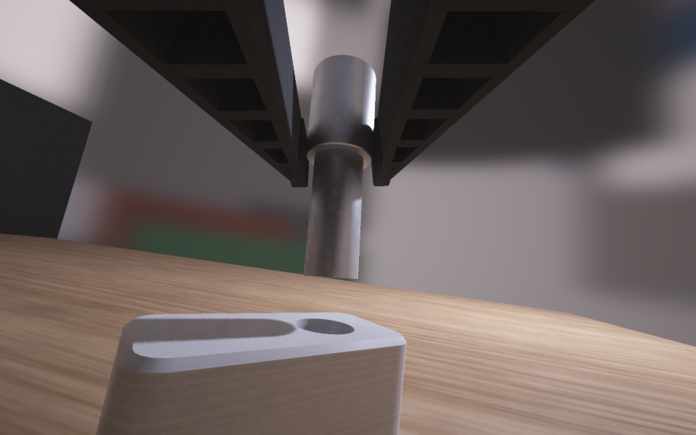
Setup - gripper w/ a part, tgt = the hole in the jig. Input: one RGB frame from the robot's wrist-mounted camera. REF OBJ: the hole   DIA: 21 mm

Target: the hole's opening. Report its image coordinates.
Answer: (324, 325)

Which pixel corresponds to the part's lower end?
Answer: (330, 277)

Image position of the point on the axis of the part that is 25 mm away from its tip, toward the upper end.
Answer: (335, 211)

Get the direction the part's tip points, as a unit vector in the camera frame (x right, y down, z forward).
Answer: [-0.06, 0.97, -0.22]

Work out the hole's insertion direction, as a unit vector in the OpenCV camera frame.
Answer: [-0.13, 0.98, -0.16]

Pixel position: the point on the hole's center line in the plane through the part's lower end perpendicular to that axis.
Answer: (331, 277)

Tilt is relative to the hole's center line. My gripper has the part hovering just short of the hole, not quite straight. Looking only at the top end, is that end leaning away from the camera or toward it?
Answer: Away from the camera.

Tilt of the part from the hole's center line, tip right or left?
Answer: Right

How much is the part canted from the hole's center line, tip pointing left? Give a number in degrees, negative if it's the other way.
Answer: -4
